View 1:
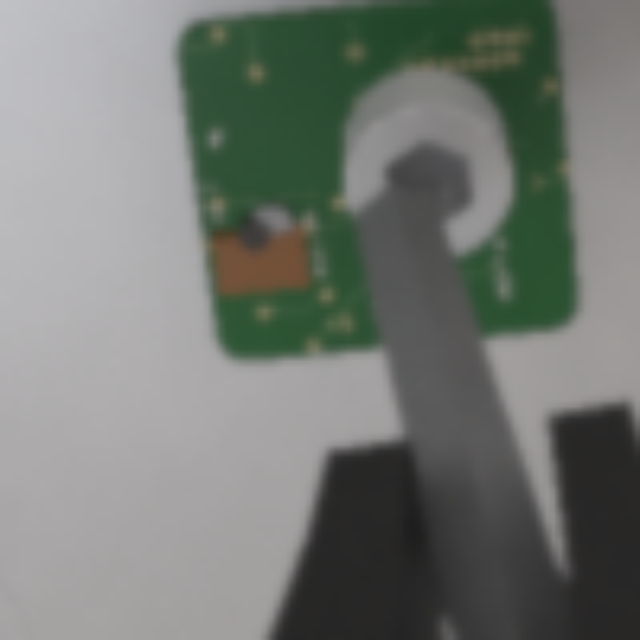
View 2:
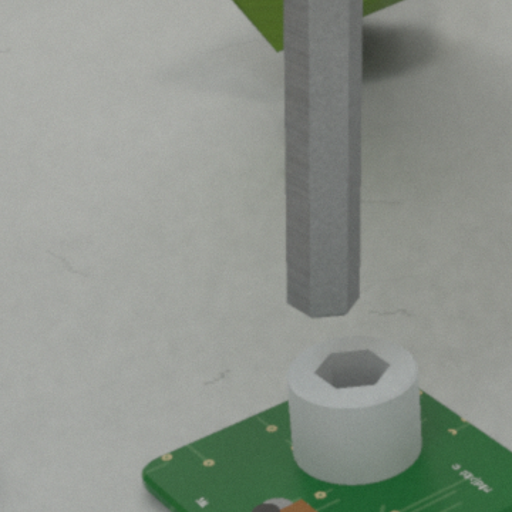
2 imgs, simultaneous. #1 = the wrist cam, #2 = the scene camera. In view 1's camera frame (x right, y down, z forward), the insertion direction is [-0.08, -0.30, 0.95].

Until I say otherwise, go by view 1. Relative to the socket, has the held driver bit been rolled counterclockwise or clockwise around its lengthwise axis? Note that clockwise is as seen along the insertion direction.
counterclockwise

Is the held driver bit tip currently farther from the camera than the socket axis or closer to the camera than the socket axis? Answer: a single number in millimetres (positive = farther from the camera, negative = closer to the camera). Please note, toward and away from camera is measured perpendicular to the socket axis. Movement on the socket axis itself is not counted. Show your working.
View 1: tip at [397, 225], socket at [429, 185]
View 2: tip at [323, 303], socket at [352, 368]
Let g be the gap along the axis, d the offset away from view 1's camera, and s the offset to the right in view 1
s ≈ -3.3 mm
In view 1 it looks 3.4 mm out along the axis: 0.36 g + 0.93 d + 0.02 s = 3.4
In view 2 it looks 8.0 mm out along the axis: 0.84 g - 0.45 d + 0.29 s = 8.0
Solving: g = 10.5 mm, d = -0.3 mm
Answer: -0.3

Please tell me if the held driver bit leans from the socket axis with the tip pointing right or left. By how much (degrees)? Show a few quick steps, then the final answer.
Tip at [397, 225]
50 mm back along its center line: [470, 481]
If it were straight, that would be at [418, 486]
The difference has a component of 52.0 px right
At about 14.09 px/mm, that's 52.0 / 14.09 = 3.7 mm
Its rear end leans asin(3.7 / 50) = 4° that way, so its tip points left
Answer: 4° left
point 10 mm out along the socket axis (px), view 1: [433, 223]
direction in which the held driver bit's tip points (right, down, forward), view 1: [-0.15, -0.29, 0.94]
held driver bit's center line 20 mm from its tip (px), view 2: [323, 151]
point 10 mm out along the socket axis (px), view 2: [347, 299]
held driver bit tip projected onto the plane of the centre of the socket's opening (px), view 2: [328, 377]
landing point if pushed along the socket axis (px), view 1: [394, 185]

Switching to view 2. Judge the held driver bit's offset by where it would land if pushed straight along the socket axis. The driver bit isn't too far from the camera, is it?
No, it isn't.
